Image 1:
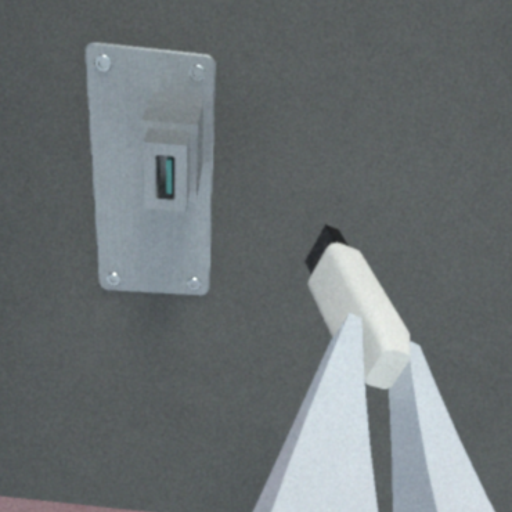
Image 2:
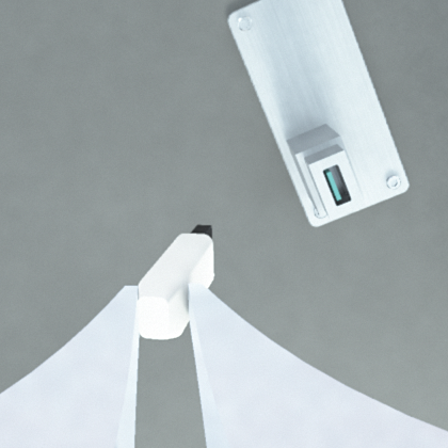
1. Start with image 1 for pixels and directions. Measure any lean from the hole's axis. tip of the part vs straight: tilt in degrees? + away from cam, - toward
-4°

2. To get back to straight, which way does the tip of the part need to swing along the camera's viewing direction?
Away from the camera

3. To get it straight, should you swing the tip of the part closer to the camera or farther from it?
farther

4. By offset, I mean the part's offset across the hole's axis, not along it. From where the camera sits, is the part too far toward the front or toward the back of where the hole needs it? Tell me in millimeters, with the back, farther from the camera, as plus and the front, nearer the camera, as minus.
+6 mm

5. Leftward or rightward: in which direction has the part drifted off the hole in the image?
Rightward

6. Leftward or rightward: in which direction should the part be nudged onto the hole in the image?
Leftward

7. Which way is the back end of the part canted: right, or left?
It's canted right.

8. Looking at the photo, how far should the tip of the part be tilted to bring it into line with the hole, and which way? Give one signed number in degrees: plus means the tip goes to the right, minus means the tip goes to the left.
11°

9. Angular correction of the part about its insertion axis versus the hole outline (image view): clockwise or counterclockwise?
counterclockwise

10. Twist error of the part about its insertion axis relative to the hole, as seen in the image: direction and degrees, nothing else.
clockwise 22°
